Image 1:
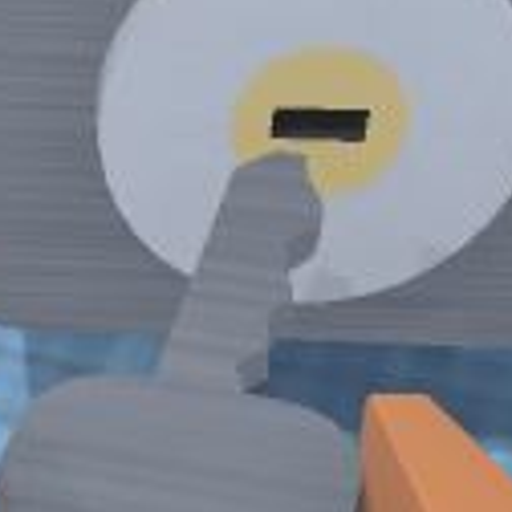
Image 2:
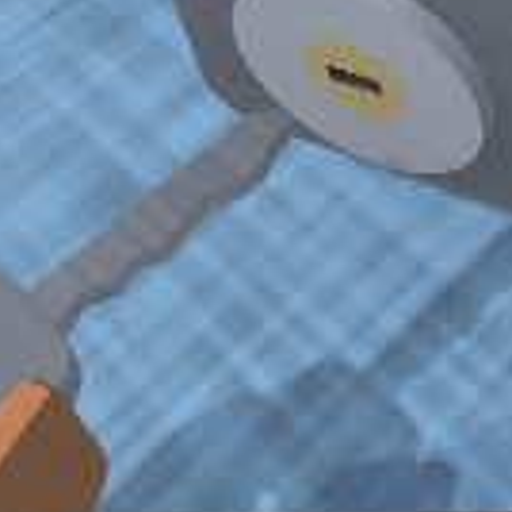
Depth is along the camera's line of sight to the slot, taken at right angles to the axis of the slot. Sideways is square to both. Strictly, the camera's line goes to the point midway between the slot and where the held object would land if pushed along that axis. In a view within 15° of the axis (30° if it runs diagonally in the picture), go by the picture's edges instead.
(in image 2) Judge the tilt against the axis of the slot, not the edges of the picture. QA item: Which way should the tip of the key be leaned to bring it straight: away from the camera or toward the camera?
The tip should be leaned 10° away from the camera.
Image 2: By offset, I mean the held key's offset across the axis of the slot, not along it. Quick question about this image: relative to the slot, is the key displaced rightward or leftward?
It's displaced leftward.
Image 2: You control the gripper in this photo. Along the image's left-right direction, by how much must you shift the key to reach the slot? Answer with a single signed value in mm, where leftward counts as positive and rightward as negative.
-3.3 mm
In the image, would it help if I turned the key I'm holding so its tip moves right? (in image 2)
No
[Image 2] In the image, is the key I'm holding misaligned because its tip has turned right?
Yes
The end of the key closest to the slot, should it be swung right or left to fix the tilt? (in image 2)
It should be swung left.
